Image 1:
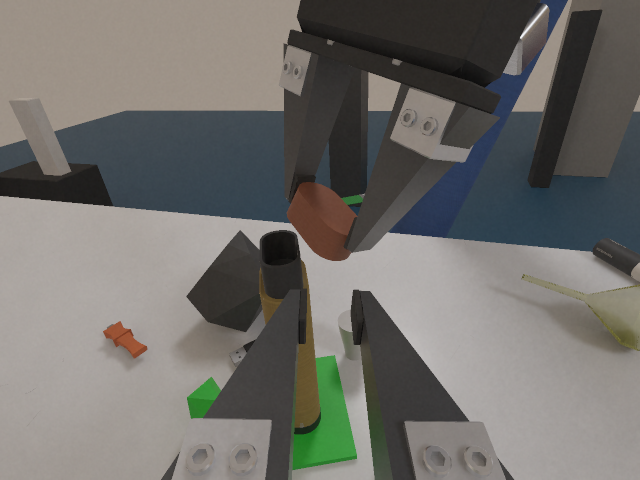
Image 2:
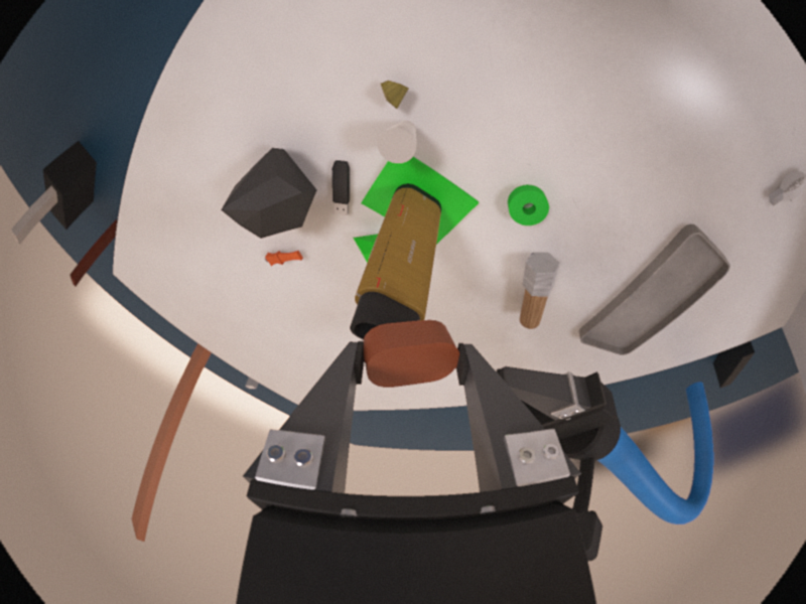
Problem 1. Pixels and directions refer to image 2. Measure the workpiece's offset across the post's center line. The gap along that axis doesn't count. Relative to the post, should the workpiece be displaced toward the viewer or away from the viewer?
Away from the viewer

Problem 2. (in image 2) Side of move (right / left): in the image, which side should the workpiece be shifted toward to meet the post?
Left

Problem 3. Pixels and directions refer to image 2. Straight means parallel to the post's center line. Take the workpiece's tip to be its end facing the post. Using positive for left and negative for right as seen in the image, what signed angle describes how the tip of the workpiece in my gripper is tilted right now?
18°

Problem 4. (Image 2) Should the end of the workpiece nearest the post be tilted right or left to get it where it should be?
right

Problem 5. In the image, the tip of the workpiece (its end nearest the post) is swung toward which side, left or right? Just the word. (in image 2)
left

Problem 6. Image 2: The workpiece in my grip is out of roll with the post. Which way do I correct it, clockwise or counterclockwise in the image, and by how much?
Clockwise, by 29°.

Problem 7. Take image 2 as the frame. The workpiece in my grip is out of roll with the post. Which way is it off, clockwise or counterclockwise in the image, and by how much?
Counterclockwise, by 29°.

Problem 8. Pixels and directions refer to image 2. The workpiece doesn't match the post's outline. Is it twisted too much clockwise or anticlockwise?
anticlockwise

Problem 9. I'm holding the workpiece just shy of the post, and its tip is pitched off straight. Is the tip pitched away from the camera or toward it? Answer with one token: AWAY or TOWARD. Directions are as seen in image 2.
AWAY

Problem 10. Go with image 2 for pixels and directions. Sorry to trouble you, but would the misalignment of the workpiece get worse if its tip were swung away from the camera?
Yes
